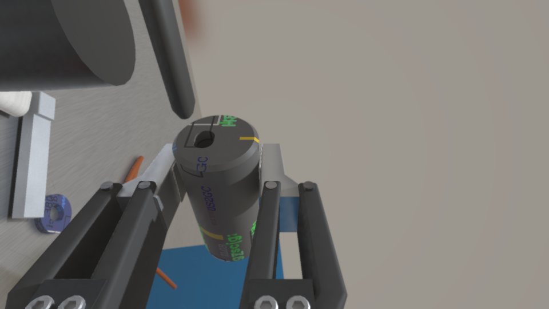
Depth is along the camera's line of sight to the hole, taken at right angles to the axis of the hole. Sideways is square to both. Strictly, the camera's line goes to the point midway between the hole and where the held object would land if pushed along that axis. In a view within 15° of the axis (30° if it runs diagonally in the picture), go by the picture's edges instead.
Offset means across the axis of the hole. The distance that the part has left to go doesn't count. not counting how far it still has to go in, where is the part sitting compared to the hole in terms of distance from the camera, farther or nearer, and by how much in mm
nearer, 14.3 mm

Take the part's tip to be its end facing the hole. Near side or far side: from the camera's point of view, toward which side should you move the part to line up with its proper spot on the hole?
Far side

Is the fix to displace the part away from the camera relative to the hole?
Yes

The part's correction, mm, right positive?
4.3 mm

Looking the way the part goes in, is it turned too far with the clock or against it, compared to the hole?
With it

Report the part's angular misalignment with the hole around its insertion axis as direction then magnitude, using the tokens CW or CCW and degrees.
CW 12
